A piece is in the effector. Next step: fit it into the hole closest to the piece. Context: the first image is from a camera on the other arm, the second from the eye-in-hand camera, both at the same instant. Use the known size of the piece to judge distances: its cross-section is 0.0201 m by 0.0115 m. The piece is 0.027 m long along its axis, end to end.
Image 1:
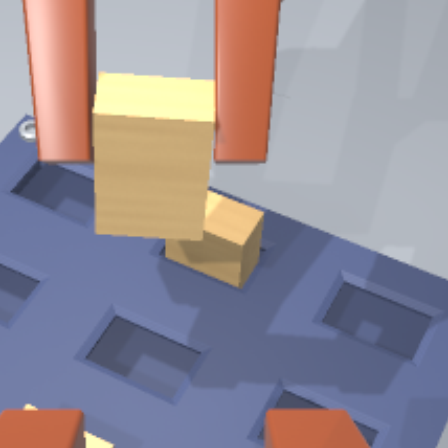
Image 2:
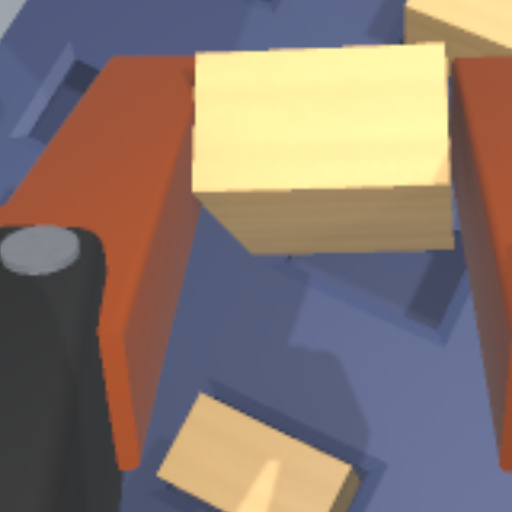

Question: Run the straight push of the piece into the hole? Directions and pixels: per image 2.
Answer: No. Tilt the piece's rear end 3.4° right and 5.3° away from the camera, pivoting on its lower end. Turn it 26.1° clockwise, as seen from its rear end. Move the piece 0.29 cm right and 0.55 cm away from the camera. Then push it straight in.
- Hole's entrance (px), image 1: (143, 352)
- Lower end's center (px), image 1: (150, 216)
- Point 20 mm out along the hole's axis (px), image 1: (140, 298)
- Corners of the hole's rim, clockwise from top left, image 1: (115, 311), (201, 349), (172, 396), (84, 355)
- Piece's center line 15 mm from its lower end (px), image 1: (153, 153)
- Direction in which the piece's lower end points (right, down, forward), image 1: [-0.07, 0.60, 0.80]
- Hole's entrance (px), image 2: (382, 249)
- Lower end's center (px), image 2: (352, 196)
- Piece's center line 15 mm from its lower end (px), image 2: (335, 157)
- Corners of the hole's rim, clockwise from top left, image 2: (330, 172), (480, 237), (437, 329), (285, 259)
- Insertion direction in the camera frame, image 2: [0.05, 0.46, 0.89]
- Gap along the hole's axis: 3.85 cm
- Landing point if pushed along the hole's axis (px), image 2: (365, 290)
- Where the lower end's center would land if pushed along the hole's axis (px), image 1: (154, 332)
